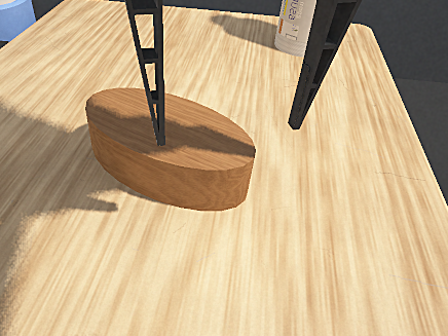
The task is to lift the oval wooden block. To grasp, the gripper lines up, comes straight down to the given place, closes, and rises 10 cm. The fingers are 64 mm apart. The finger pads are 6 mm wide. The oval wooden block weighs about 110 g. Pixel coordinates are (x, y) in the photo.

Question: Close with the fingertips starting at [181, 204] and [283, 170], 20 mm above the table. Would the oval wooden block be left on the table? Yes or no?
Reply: Yes
